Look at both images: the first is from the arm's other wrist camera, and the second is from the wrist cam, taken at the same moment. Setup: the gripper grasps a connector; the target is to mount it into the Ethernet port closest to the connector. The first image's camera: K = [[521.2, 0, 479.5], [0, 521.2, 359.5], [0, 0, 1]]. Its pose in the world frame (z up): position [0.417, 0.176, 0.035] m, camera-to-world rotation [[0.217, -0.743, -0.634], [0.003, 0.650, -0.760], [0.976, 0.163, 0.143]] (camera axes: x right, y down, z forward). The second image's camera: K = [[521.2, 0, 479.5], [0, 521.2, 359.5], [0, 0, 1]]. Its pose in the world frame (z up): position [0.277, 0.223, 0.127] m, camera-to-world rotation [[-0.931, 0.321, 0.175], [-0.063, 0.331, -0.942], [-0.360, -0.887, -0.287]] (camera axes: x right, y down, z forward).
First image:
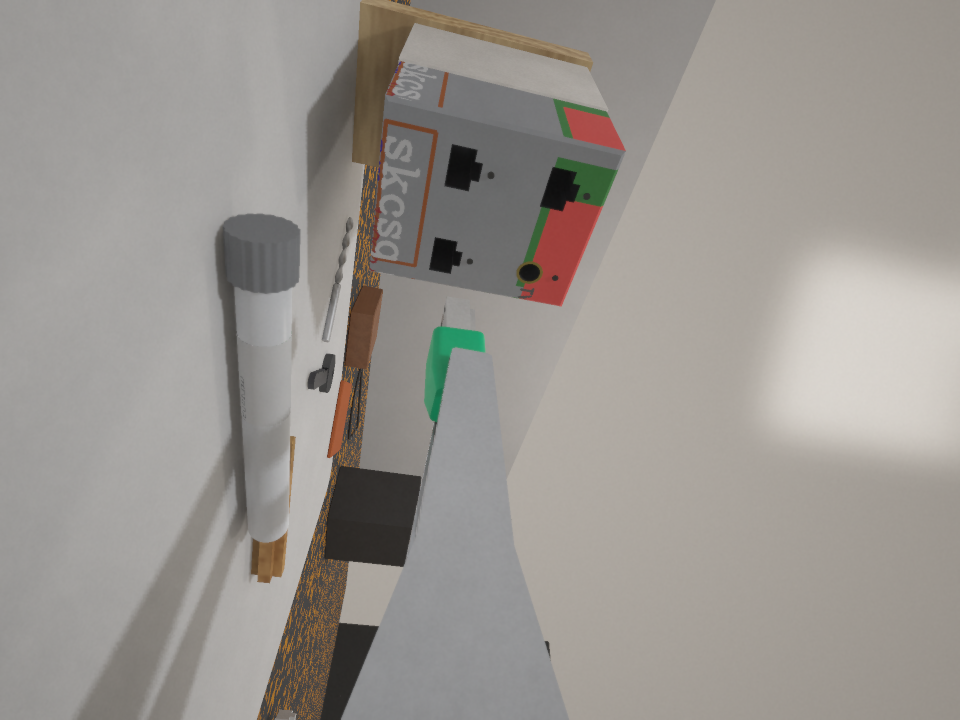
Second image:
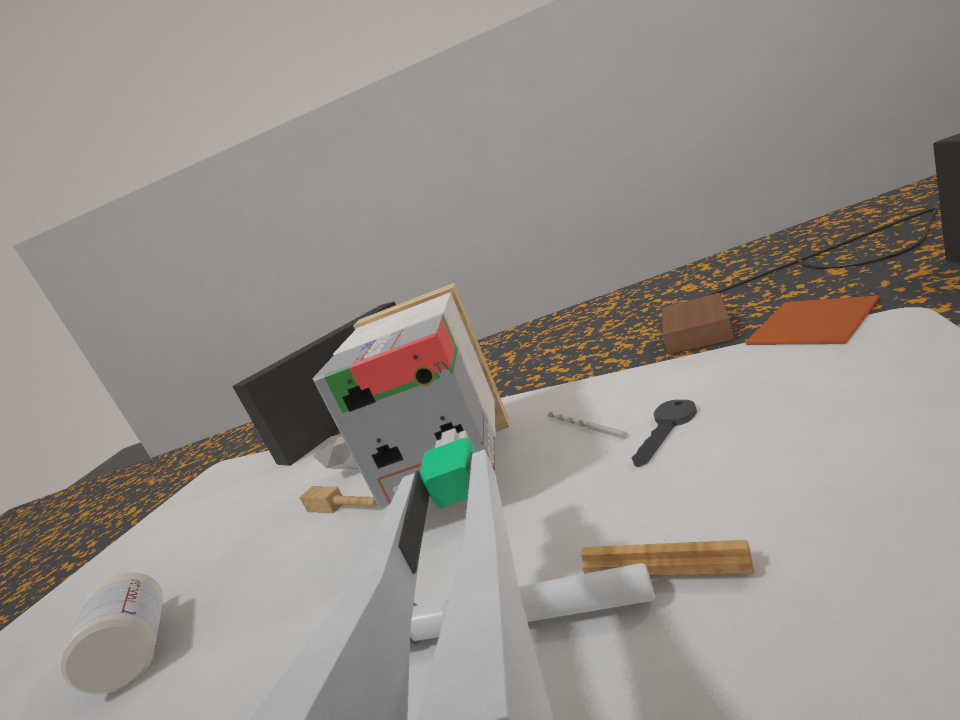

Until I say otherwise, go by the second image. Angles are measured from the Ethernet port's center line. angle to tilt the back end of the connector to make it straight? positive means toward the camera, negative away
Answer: -4°
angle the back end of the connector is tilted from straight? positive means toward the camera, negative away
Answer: +4°
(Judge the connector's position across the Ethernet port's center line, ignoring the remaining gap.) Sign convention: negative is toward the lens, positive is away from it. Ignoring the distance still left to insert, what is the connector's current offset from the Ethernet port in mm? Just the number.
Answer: -7
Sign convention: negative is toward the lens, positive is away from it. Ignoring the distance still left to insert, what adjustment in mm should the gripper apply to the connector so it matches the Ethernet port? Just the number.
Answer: 7
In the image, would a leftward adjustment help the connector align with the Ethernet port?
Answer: Yes
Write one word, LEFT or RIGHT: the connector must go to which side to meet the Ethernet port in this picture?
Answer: LEFT
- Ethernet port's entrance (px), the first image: (443,256)
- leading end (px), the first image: (454,312)
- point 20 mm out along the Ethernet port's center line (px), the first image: (438,294)
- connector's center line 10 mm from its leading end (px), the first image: (454,336)
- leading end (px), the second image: (454,443)
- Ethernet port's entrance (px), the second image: (450,435)
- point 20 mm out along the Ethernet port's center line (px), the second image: (446,459)
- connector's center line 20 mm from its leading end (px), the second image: (452,467)
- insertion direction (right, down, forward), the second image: [0.01, -0.31, 0.95]
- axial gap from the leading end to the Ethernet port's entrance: 20 mm
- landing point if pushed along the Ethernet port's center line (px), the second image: (457,420)
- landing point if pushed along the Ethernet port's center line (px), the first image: (457,272)
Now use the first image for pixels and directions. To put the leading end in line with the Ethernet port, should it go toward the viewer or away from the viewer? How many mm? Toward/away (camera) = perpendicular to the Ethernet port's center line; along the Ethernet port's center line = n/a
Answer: 6 mm toward
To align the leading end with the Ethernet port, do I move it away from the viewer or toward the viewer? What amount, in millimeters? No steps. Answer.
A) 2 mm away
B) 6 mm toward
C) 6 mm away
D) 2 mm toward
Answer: B
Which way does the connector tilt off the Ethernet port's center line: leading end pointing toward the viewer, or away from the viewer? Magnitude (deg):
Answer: 3° toward
